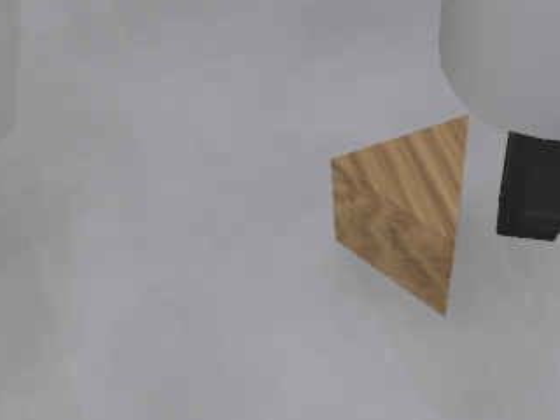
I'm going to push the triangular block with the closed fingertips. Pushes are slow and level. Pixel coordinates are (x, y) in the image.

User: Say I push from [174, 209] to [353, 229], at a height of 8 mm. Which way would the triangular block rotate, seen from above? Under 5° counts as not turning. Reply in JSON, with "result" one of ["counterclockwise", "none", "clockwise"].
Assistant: {"result": "none"}
